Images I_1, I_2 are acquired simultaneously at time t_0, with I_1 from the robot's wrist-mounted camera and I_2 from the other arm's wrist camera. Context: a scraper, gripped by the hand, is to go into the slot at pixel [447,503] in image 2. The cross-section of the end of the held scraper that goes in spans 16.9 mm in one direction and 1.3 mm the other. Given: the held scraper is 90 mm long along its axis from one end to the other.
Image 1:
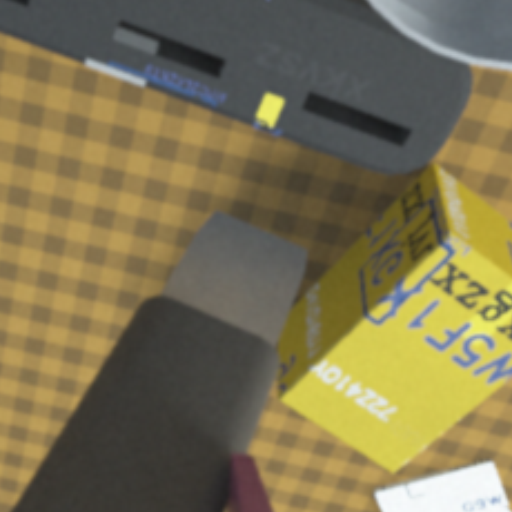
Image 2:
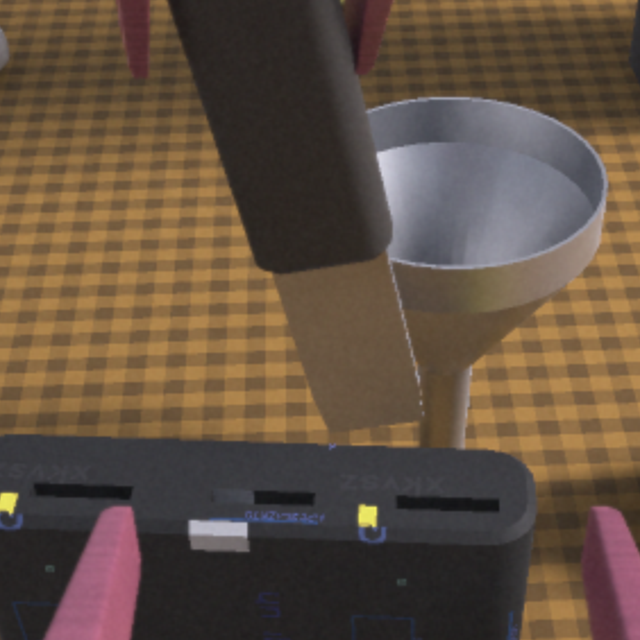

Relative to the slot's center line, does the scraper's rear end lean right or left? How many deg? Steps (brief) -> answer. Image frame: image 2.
Tip at (376, 425)
50 mm back along its center line: (300, 159)
If it were straight, that would be at (374, 151)
The difference has a component of 73.8 px left
At about 7.52 px/mm, that's 73.8 / 7.52 = 9.8 mm
Its rear end leans asin(9.8 / 50) = 11° that way, so its tip points right
=> left, 11 degrees
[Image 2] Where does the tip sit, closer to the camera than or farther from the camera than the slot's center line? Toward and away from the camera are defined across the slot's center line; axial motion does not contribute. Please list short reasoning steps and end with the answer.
Image 2: tip at (376, 425), slot at (447, 503)
Image 1: tip at (261, 231), slot at (356, 119)
Let g be the gap along the axis, d the offset away from image 2's camera, and s the offset to the right in image 2
s ≈ -12.5 mm
In image 2 it looks 12.0 mm out along the axis: 0.68 g + 0.73 d + 0.03 s = 12.0
In image 1 it looks 13.7 mm out along the axis: 0.39 g - 0.78 d + 0.48 s = 13.7
Solving: g = 29.5 mm, d = -10.5 mm
=> closer
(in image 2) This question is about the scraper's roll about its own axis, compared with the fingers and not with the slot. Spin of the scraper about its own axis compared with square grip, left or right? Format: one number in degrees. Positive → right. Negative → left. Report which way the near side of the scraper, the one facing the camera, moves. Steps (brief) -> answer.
Across its tip, its midline runs from (329, 431) to (423, 419)
Square in the fingers, that would run from (331, 441) to (421, 410)
So it's rolled about 17° left
=> -17
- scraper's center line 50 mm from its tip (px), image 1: (174, 407)
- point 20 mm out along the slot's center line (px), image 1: (362, 171)
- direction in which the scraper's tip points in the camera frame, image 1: [0.31, -0.59, 0.74]
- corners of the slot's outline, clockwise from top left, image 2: (395, 495), (499, 499), (499, 512), (395, 508)
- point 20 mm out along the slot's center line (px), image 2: (451, 424)
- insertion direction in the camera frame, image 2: [0.01, 0.67, 0.74]
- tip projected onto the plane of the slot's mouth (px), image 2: (377, 545)
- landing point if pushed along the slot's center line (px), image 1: (264, 151)
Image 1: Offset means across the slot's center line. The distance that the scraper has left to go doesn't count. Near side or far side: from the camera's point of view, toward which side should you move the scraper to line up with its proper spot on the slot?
Near side
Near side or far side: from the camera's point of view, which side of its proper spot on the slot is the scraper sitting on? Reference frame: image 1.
Far side
